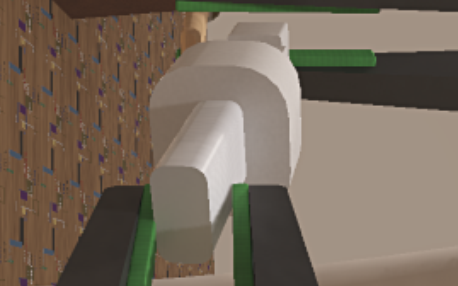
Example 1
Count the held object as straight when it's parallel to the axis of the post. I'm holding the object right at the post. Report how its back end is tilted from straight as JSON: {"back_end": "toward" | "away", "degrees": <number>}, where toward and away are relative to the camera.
{"back_end": "toward", "degrees": 4}

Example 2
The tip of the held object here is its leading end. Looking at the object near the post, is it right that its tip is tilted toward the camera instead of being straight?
No

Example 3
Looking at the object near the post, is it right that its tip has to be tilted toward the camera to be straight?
Yes

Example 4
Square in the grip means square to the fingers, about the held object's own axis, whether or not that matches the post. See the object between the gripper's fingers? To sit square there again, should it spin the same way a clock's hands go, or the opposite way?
It should spin the same way as a clock's hands, by 3°.

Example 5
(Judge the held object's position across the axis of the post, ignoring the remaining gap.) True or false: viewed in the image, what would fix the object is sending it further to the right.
False

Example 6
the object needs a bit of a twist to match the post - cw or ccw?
cw

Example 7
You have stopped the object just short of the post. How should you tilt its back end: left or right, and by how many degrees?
Right, 10°

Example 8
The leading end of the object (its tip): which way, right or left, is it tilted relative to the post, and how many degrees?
Right, 10°
